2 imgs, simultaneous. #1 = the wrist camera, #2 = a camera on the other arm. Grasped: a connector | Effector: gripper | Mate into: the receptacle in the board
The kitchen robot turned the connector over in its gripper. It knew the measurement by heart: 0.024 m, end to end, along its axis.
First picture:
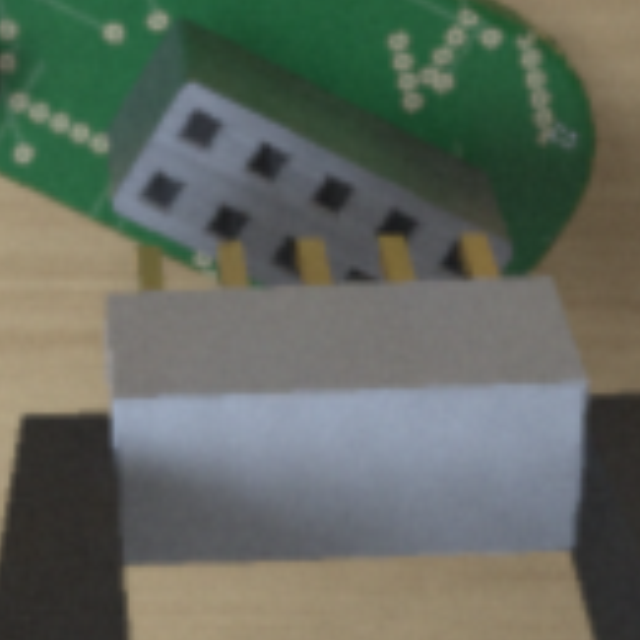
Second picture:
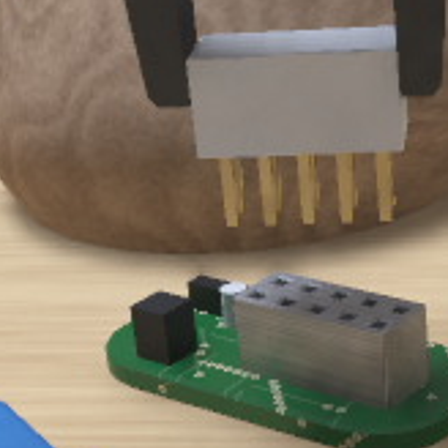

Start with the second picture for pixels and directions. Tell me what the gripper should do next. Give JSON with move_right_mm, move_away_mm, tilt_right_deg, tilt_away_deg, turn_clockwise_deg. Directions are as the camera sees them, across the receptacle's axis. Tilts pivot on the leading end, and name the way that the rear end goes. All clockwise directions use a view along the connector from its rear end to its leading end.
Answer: {"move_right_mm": 1.2, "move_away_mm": -2.1, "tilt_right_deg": 0, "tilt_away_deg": 0, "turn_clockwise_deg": 31}
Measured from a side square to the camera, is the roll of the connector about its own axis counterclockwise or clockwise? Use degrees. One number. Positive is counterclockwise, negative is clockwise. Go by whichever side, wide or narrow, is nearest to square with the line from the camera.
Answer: -8
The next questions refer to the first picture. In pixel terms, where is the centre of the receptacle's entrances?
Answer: (313, 227)
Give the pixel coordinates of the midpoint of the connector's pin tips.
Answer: (309, 286)
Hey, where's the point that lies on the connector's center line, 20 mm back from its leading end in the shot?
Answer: (342, 447)
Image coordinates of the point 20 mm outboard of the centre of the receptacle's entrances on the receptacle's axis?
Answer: (344, 373)
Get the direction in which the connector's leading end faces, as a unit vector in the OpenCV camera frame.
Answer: [-0.01, -0.52, 0.85]
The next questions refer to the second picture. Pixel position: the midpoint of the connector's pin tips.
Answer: (311, 214)
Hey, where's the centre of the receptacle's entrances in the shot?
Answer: (327, 301)
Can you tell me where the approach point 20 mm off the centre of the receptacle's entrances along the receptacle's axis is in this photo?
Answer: (315, 161)
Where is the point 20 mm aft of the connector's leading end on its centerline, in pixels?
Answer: (298, 68)
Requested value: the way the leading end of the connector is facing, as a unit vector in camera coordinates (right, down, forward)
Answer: [0.07, 0.89, 0.45]
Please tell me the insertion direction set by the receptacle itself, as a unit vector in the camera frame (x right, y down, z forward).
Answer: [0.07, 0.89, 0.45]
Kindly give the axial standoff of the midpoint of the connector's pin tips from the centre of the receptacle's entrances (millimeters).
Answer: 12 mm
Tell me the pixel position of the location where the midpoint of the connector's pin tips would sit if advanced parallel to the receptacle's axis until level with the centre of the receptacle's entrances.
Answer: (318, 296)
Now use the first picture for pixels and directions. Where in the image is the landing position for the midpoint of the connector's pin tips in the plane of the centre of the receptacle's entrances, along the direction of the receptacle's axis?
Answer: (292, 203)
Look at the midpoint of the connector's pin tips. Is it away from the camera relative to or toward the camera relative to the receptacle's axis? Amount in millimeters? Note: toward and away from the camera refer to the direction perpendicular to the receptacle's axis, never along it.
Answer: Toward, 2 mm
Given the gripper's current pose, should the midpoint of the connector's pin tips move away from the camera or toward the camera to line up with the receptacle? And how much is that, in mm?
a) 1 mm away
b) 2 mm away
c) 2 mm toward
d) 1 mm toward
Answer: b
